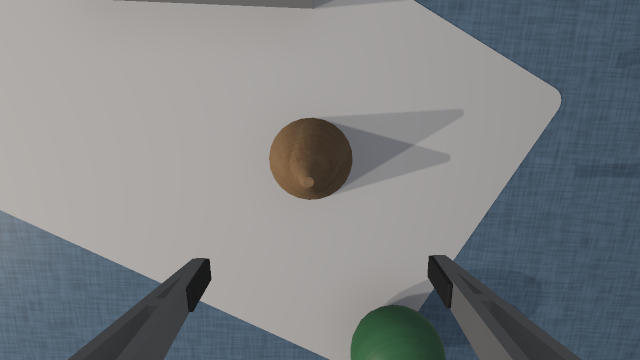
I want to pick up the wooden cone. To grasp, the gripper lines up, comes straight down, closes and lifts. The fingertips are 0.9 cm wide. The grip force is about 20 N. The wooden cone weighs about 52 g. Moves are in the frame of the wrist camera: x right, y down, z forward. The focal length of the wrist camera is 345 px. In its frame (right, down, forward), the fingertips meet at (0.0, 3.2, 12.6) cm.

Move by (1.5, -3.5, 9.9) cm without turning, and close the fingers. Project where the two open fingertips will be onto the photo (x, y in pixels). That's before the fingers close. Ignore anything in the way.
(282, 176) and (403, 174)

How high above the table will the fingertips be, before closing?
4.9 cm

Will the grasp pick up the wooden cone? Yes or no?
Yes
